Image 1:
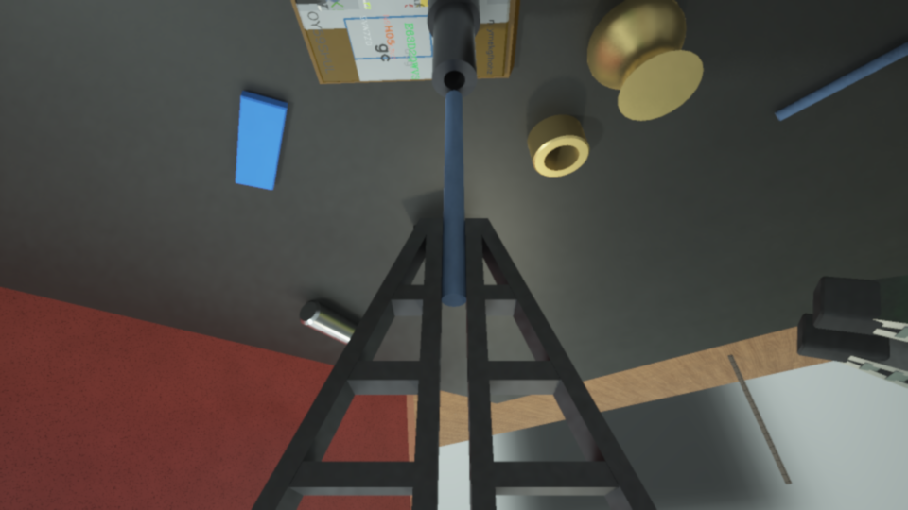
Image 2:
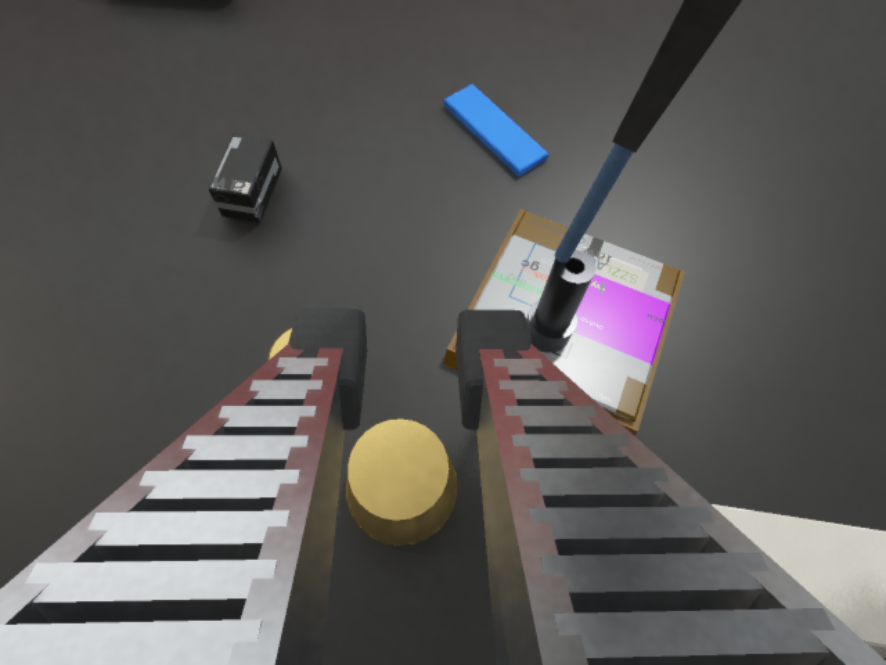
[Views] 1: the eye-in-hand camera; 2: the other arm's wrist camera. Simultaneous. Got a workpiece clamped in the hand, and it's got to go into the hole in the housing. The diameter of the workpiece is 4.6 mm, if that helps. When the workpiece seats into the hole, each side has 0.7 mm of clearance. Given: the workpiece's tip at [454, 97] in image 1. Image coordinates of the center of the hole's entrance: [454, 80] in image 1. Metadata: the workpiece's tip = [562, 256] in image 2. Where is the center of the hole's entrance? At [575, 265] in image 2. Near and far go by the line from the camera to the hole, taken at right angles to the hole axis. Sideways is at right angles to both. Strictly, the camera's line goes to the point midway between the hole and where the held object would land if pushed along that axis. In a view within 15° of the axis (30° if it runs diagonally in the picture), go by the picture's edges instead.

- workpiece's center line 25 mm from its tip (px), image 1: [454, 156]
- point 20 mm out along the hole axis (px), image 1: [455, 131]
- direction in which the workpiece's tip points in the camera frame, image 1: [0.00, -0.79, 0.61]
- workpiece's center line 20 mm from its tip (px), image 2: [587, 211]
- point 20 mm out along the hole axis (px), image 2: [595, 219]
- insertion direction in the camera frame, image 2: [-0.07, 0.51, 0.86]
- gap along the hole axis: 2 mm
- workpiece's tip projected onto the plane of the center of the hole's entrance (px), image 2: [560, 259]
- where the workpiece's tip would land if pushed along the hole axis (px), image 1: [453, 94]
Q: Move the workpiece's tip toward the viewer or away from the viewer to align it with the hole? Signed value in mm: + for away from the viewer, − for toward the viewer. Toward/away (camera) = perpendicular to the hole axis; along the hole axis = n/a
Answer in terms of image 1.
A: -4
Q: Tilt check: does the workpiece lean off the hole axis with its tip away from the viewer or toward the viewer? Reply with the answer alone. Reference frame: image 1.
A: away
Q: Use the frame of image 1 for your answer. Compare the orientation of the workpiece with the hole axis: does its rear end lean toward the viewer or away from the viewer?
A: toward
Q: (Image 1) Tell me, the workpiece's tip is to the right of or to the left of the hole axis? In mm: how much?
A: 0 mm
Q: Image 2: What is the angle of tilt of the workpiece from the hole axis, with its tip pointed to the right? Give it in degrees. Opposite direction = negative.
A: -5.7
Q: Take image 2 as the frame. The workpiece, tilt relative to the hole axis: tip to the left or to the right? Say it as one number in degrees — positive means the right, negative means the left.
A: -5.7
